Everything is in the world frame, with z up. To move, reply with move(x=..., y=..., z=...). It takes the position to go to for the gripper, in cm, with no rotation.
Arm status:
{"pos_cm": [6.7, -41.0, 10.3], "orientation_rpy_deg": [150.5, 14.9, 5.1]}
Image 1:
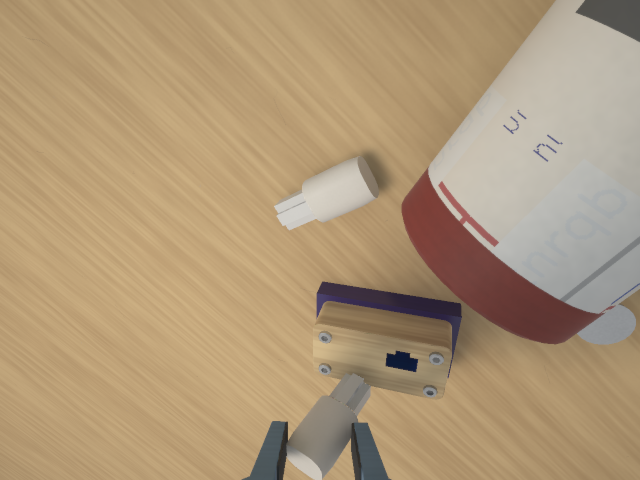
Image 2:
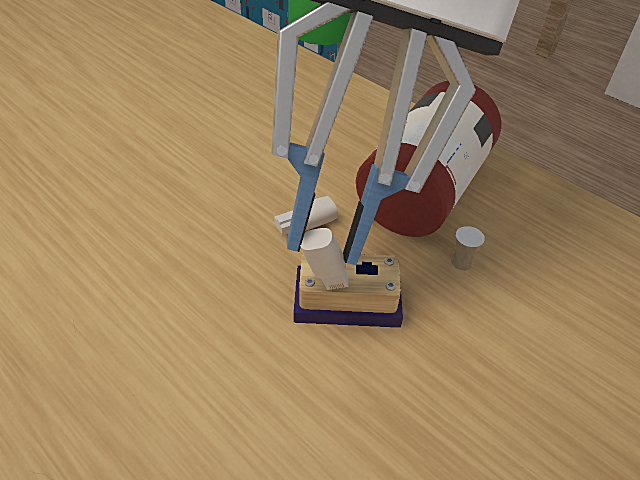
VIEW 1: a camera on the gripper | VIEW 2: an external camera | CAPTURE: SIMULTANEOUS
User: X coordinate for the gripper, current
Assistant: 6.7 cm
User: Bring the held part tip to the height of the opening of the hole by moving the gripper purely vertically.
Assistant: move(x=6.7, y=-41.0, z=10.0)
